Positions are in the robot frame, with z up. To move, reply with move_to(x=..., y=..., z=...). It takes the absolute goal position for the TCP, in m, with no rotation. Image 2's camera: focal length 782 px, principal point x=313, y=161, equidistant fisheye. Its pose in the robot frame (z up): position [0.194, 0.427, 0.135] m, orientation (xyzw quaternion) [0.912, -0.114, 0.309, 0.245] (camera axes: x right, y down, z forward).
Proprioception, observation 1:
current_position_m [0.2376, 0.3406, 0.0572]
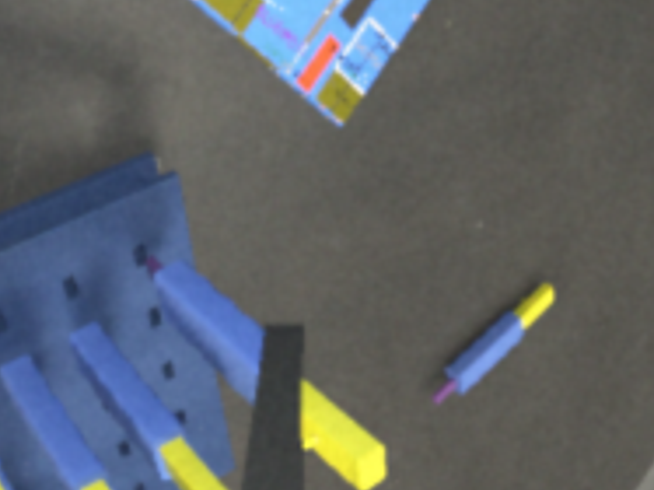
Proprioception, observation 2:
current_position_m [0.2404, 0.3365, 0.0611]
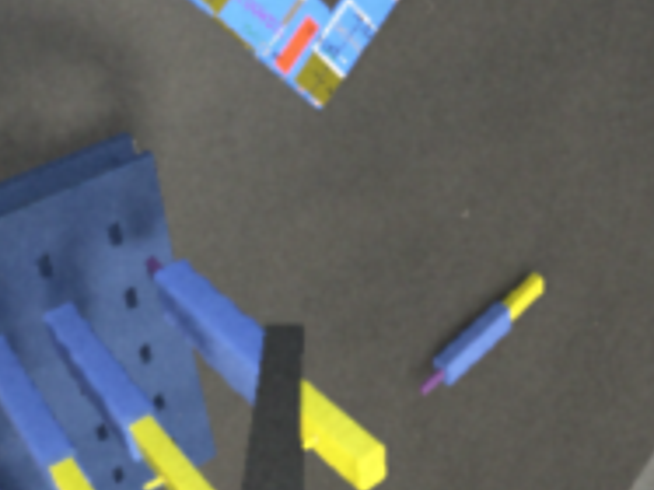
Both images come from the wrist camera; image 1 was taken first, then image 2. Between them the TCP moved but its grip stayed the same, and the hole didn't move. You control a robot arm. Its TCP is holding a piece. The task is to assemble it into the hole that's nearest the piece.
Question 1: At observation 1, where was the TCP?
[0.2376, 0.3406, 0.0572]
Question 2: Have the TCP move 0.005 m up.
move_to(x=0.2404, y=0.3365, z=0.0661)
